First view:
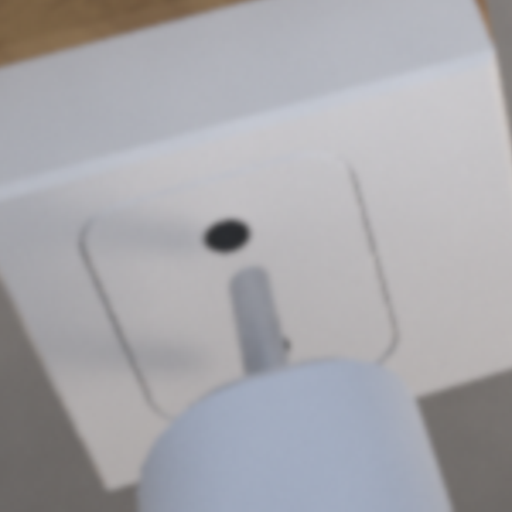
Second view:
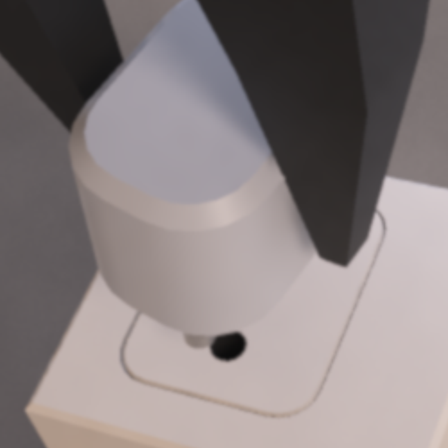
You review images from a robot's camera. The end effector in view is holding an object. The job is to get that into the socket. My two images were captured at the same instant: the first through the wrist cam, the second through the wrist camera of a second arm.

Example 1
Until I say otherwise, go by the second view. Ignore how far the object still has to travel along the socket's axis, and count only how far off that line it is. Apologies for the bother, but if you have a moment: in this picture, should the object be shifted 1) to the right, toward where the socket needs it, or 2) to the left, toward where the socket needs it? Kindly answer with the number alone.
1
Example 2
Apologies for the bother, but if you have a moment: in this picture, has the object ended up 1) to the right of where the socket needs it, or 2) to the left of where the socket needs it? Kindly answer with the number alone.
2
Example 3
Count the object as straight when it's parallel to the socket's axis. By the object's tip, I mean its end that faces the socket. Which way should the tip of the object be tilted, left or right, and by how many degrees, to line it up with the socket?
Right, 6 degrees
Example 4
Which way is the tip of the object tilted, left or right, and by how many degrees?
Left, 6 degrees
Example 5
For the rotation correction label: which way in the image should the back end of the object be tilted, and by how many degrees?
Left, 6°
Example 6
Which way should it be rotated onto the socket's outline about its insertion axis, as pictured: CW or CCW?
CCW
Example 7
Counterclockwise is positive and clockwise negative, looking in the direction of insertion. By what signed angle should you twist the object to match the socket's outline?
+12°
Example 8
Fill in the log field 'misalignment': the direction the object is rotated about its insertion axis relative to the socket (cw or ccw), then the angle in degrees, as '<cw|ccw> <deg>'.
cw 12
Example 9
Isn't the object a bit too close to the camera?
Yes
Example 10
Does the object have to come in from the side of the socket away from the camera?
No
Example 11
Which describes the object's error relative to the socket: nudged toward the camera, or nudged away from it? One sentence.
It's nudged toward the camera.
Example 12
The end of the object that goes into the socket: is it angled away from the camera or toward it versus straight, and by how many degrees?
Away from the camera, 3°
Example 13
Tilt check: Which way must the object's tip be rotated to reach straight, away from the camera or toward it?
The tip must be rotated 3° toward the camera.
